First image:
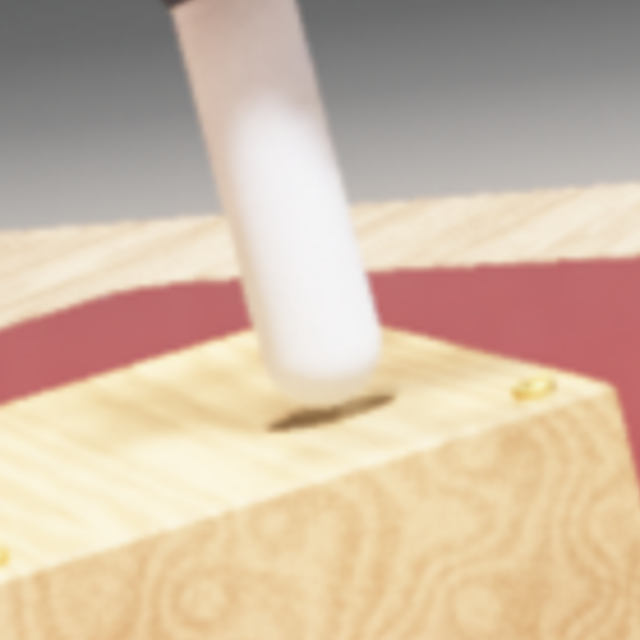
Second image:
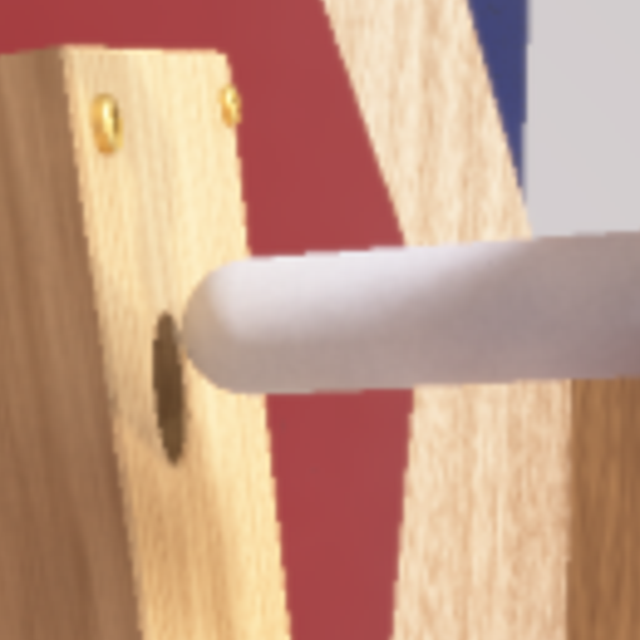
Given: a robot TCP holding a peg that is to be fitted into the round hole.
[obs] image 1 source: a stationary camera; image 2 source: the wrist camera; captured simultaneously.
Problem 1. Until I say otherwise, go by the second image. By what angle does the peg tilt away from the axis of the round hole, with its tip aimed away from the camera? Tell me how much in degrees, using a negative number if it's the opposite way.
0
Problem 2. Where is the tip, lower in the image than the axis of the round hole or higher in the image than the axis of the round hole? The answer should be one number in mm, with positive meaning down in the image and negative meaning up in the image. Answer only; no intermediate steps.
-5
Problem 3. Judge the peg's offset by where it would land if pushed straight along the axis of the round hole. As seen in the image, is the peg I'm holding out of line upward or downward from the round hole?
upward
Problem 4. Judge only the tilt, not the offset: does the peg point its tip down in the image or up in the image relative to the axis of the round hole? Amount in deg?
2° up
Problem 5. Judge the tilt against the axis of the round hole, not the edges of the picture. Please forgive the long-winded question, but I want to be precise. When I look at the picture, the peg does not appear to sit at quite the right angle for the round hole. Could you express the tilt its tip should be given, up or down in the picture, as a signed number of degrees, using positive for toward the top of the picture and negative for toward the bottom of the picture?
-2°
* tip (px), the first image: (335, 403)
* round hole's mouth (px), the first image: (330, 410)
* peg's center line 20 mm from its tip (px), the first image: (281, 193)
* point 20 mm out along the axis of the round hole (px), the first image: (280, 203)
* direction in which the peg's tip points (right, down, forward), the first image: [0.25, 0.97, -0.02]
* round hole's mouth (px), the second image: (172, 391)
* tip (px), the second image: (184, 331)
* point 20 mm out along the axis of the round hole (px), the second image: (414, 370)
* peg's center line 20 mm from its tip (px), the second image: (428, 316)
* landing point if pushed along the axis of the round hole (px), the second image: (167, 333)
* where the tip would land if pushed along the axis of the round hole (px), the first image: (338, 418)
